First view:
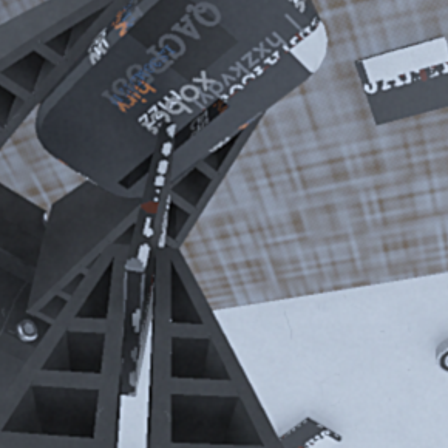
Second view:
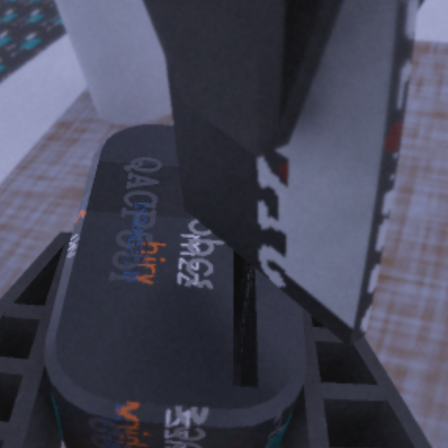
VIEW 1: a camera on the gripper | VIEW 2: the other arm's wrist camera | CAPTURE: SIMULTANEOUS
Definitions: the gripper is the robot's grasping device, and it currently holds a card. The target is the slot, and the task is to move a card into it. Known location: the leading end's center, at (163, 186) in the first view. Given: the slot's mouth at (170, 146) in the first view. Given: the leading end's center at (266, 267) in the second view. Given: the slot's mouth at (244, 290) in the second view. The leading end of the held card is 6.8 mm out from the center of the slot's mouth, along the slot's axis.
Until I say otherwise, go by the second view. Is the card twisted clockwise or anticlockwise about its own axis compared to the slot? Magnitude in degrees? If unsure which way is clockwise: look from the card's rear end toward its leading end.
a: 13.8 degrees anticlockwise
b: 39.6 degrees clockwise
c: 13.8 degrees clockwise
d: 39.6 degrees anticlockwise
d

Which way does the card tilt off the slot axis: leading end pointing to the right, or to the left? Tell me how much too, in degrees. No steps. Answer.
Right, 8.1 degrees

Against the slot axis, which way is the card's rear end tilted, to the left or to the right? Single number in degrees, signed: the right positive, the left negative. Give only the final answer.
-8.1

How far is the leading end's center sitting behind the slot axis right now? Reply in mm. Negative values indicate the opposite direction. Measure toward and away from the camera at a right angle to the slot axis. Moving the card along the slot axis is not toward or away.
-2.6

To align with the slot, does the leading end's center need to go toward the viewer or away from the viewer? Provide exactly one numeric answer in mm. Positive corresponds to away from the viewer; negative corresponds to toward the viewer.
2.6

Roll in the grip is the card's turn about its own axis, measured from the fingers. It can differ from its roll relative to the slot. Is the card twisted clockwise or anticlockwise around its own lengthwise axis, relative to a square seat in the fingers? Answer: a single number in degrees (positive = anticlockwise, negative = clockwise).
-0.3
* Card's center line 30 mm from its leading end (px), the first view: (133, 328)
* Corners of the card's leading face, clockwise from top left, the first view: (161, 120), (176, 122), (165, 244), (152, 242)
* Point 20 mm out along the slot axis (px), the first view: (169, 232)
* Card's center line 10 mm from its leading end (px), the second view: (266, 185)
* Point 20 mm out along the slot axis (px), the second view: (272, 134)
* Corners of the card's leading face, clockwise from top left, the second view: (184, 210), (199, 202), (365, 336), (348, 348)
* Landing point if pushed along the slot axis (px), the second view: (256, 312)
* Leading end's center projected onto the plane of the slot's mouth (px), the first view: (164, 159)

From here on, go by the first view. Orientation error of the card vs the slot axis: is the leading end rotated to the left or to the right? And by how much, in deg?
Right, 6.1 degrees

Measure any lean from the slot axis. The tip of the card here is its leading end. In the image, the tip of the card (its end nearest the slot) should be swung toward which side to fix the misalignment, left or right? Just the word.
left
